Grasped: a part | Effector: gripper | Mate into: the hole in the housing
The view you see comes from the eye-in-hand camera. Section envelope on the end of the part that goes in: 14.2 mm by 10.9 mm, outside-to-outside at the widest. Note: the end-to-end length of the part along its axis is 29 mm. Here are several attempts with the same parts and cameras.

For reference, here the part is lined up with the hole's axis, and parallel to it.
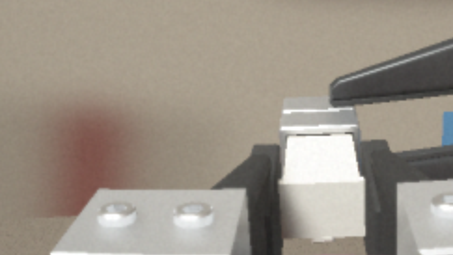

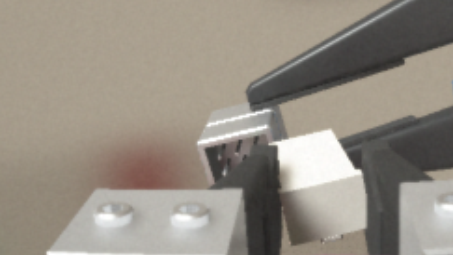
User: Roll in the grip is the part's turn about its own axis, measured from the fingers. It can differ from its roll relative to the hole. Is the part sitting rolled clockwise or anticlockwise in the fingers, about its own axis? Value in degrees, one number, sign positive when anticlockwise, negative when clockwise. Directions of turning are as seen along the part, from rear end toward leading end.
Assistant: 9
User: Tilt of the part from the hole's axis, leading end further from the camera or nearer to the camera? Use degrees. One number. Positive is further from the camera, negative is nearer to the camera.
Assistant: 1
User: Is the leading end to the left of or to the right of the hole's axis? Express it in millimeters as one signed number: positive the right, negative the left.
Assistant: 14.0
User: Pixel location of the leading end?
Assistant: (304,158)
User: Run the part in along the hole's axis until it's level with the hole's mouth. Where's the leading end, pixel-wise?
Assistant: (304,153)
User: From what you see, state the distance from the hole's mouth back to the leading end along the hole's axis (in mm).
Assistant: 3.6 mm

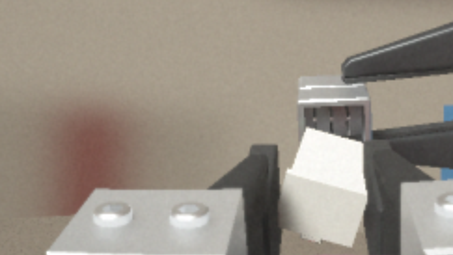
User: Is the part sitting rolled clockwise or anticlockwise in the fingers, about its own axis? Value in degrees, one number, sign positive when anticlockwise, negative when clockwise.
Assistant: -17
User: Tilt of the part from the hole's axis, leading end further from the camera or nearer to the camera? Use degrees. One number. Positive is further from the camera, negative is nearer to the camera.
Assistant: 0
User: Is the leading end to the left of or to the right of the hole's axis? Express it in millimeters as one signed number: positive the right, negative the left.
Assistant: -1.6
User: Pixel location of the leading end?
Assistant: (331,157)
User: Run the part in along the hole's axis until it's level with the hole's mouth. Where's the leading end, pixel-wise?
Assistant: (329,135)
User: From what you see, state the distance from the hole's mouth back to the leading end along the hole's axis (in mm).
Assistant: 16.1 mm
